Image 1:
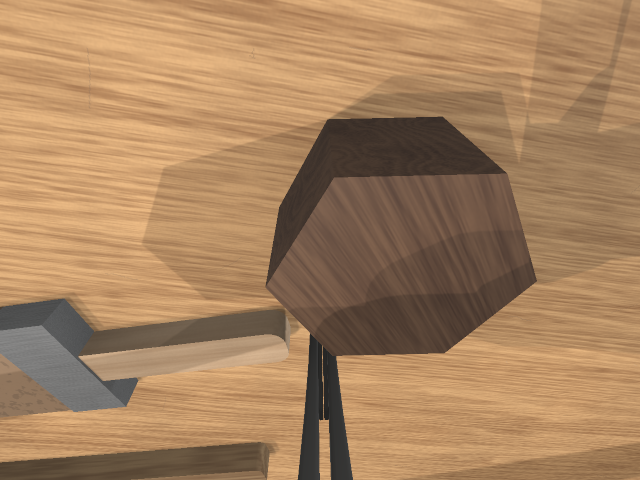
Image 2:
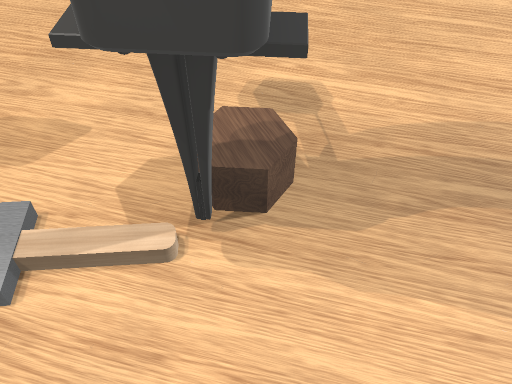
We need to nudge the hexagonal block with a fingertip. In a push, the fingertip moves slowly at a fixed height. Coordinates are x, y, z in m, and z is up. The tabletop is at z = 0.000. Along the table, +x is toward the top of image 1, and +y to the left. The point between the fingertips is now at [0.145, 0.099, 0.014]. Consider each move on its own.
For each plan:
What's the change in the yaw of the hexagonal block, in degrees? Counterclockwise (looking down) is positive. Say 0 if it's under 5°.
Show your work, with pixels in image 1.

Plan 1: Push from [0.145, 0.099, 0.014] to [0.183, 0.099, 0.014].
Center of mass: [386, 238]
Path: [321, 329] to [319, 245]
Looking along the push, its line passes 0.018 m left of the center of mass.
Pushing on the left turns it clockwise.
Answer: -25

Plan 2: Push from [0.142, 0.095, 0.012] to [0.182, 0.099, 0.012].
Center of mass: [386, 238]
Path: [332, 330] to [321, 243]
Looking along the push, its line passes 0.018 m left of the center of mass.
Pushing on the left turns it clockwise.
Answer: -26
